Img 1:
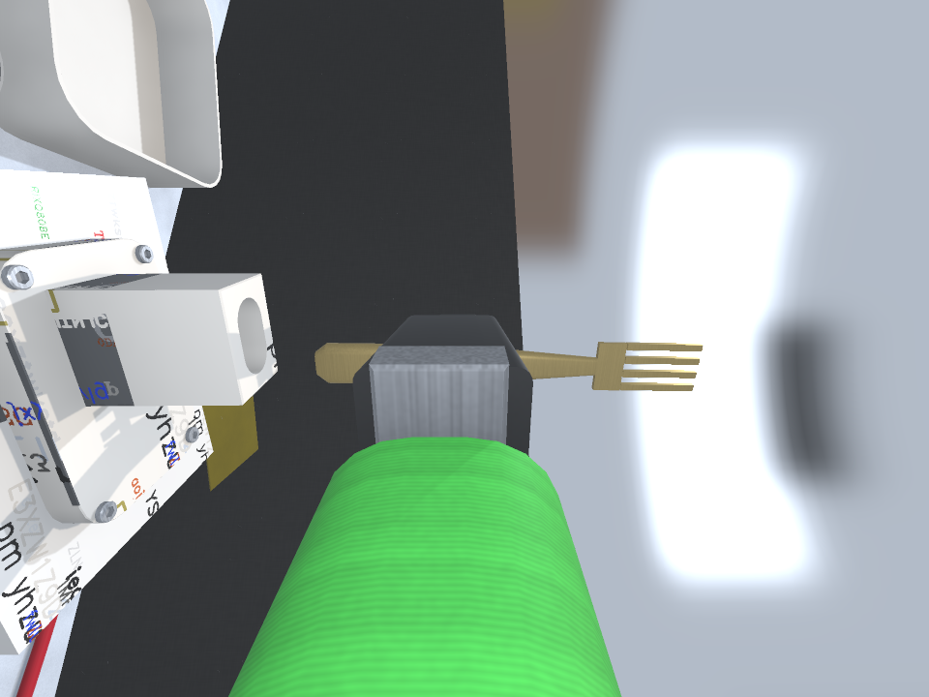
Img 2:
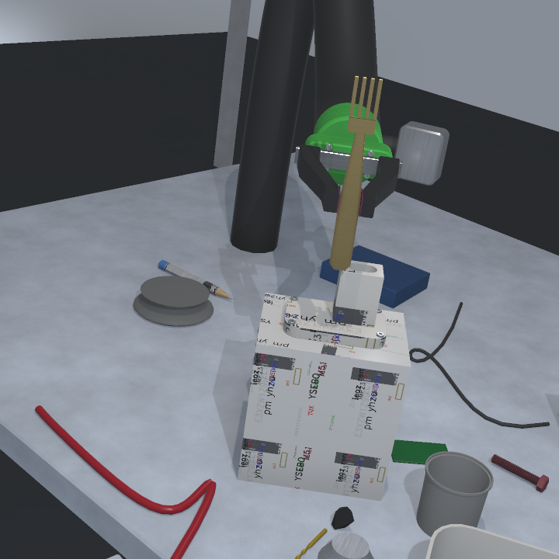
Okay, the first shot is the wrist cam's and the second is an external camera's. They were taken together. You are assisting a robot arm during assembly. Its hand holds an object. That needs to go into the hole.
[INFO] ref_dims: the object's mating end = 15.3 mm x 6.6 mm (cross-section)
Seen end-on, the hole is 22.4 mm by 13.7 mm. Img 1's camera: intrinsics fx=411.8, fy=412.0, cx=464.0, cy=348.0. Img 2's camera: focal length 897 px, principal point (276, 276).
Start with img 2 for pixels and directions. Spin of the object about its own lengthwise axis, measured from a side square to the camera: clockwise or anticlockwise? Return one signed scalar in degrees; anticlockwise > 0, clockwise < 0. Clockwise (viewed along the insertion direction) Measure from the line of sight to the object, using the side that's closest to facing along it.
+3
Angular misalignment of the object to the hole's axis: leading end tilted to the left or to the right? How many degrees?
1 deg right
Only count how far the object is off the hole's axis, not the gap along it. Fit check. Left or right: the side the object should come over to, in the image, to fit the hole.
Right
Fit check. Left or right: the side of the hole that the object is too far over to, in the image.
Left
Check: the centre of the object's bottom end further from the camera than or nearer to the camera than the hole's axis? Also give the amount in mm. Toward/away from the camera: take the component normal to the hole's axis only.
27.8 mm nearer
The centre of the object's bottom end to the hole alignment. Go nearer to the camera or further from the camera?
Further
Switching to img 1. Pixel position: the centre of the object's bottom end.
(317, 363)
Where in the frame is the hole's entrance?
(253, 336)
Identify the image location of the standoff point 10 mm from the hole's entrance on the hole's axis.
(288, 336)
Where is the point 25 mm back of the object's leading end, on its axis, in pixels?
(386, 363)
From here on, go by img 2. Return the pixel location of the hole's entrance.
(362, 267)
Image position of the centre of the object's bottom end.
(339, 269)
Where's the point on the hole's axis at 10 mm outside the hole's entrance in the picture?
(364, 255)
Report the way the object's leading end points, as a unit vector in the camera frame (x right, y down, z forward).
[-0.11, 0.90, 0.42]
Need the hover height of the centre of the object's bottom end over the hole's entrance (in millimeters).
7.6
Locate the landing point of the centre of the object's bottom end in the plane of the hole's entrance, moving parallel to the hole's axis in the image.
(337, 278)
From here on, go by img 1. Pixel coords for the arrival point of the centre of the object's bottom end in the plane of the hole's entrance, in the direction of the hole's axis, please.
(296, 363)
